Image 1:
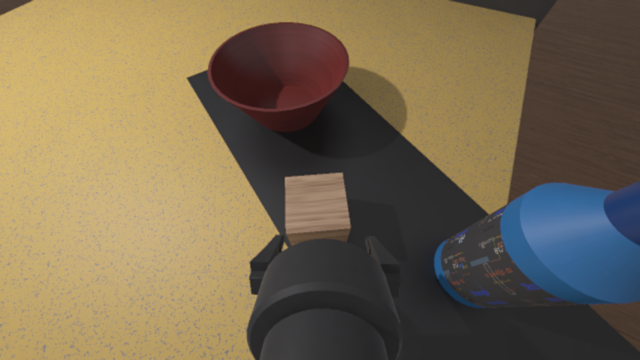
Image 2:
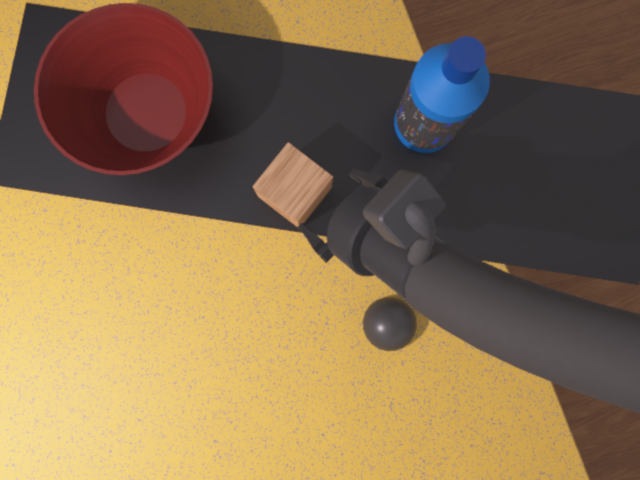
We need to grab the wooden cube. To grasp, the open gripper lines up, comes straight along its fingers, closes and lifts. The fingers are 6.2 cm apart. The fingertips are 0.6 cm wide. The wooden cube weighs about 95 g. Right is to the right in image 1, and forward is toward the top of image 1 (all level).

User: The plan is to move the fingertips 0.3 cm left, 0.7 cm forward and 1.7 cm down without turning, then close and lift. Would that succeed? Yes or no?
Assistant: No

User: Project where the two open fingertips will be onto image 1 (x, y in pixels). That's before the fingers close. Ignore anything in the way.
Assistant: [285, 235] and [358, 236]

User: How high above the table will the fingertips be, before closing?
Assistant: 4.8 cm

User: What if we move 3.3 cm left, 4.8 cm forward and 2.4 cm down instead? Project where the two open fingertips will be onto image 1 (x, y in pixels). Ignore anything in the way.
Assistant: [258, 195] and [322, 196]

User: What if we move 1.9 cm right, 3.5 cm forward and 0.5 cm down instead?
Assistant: [310, 198] and [382, 199]

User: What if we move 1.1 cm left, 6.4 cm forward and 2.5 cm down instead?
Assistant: [281, 180] and [344, 181]

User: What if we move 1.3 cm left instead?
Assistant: [268, 237] and [348, 238]
